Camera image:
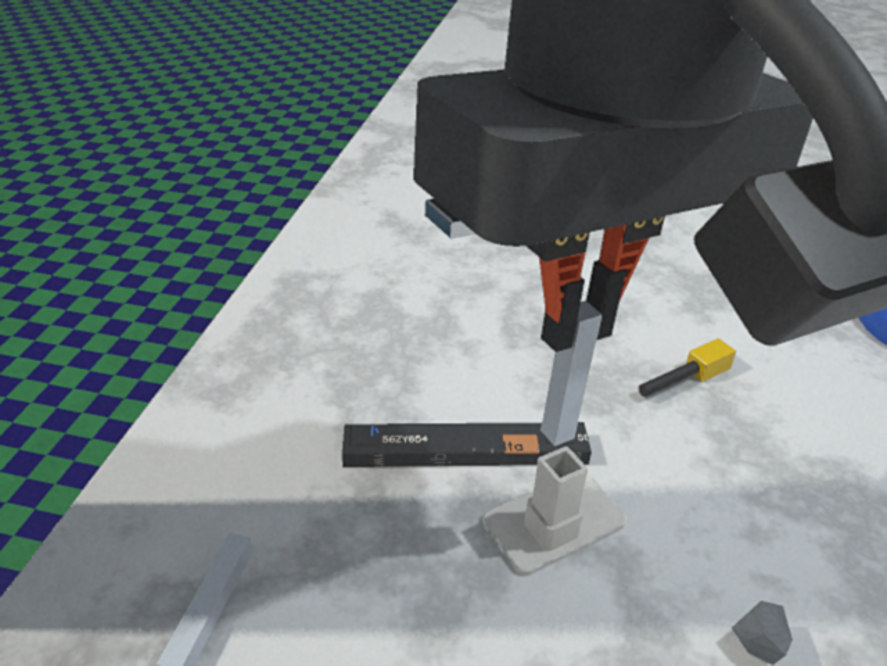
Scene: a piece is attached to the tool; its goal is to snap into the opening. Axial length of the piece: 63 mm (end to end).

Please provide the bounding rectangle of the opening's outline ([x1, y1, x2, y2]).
[544, 450, 581, 477]

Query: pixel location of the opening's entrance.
(563, 463)

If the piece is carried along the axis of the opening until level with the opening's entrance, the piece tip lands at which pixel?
(552, 464)

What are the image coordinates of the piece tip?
(557, 434)

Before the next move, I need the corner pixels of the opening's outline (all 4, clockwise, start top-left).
(544, 459), (565, 450), (581, 468), (560, 477)

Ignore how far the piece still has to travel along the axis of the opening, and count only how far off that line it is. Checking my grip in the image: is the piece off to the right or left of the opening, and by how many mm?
Left, 4.4 mm

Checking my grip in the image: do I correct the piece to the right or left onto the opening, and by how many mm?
Right, 4.4 mm

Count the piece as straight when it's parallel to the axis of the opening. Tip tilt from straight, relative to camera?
2° toward the camera.

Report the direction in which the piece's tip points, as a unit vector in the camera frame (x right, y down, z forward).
[-0.06, 0.79, 0.61]

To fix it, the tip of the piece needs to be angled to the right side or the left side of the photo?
It needs to be angled to the right side.

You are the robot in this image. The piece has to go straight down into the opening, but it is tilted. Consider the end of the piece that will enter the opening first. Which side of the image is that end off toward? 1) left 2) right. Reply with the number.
1

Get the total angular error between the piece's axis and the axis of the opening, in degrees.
2 degrees
